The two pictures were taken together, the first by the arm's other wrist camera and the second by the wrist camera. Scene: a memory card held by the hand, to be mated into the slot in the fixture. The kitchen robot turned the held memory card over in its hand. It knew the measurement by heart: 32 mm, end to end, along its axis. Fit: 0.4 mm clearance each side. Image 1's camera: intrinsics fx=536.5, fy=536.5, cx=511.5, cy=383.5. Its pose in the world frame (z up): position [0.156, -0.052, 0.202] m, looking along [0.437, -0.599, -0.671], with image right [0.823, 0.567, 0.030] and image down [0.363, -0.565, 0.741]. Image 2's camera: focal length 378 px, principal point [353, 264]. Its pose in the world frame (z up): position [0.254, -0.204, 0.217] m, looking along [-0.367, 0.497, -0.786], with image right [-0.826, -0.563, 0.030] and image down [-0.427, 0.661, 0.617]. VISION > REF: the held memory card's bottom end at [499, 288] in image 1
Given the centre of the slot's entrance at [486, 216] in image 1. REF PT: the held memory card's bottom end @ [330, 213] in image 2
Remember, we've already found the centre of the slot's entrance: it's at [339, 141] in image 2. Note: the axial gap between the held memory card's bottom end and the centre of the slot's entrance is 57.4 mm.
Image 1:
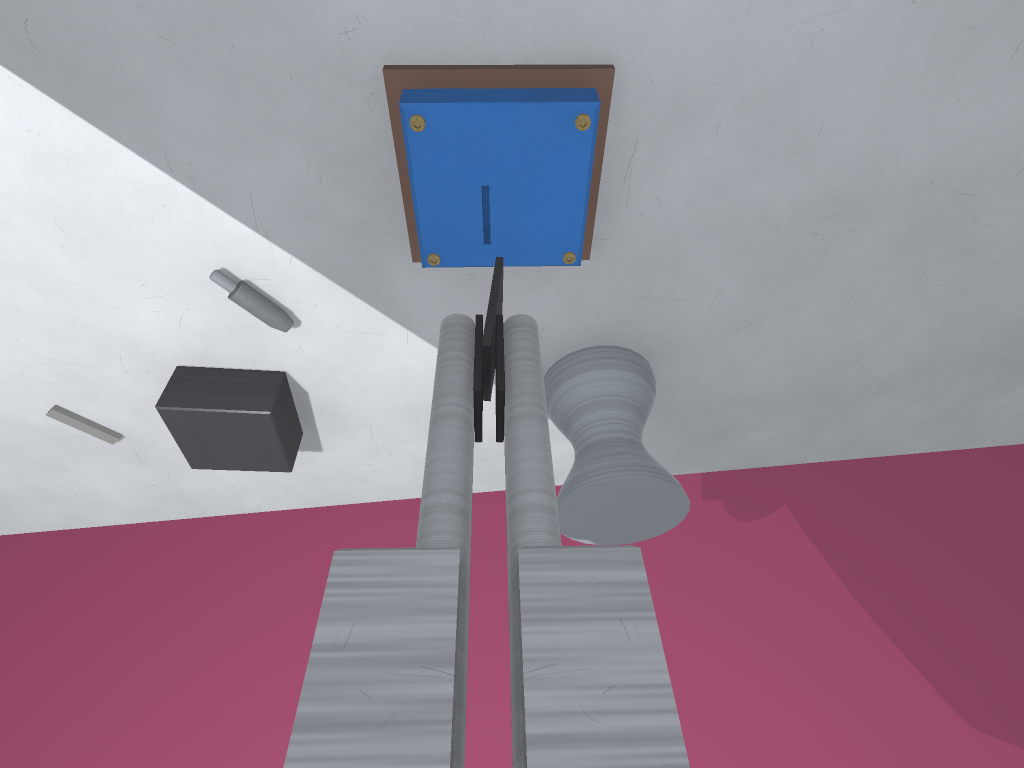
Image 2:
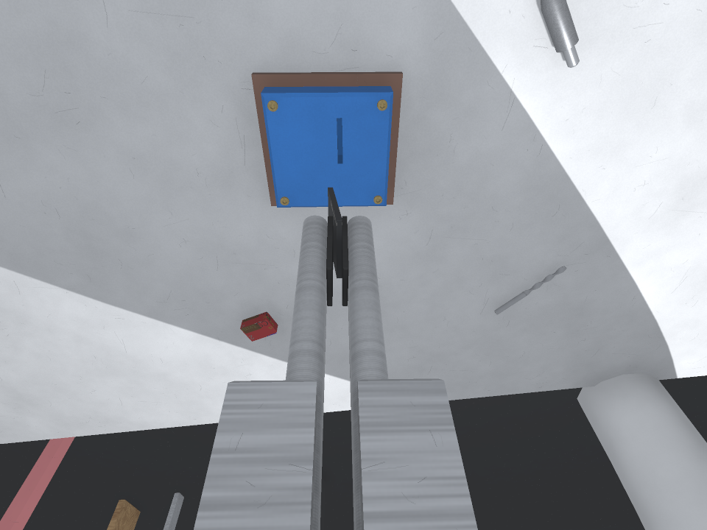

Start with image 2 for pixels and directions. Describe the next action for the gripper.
Swing the memory card's back end 6.7° to the left and 6.2° further from the camera, pivoting on its leading end. Move the memory card 4 mm to the right and 11 mm nearer to the camera. Then guide it straight in.
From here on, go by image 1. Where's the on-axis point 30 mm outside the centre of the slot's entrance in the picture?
[486, 263]
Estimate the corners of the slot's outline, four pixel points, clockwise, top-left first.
[481, 185], [489, 185], [490, 244], [483, 244]
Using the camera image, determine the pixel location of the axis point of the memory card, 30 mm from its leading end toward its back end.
[487, 369]
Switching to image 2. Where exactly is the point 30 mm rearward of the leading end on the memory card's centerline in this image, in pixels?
[338, 248]
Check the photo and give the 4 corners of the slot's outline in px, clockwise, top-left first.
[336, 117], [342, 117], [342, 163], [337, 163]
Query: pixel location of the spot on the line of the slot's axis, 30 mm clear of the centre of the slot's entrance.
[340, 164]
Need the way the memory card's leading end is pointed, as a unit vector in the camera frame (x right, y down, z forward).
[-0.15, -0.53, 0.84]
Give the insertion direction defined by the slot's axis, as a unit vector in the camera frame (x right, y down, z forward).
[-0.03, -0.62, 0.79]
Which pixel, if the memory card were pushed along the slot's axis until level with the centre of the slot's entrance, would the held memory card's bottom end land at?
[332, 160]
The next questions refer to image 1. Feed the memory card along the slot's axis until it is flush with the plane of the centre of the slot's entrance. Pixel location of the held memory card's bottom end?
[497, 190]
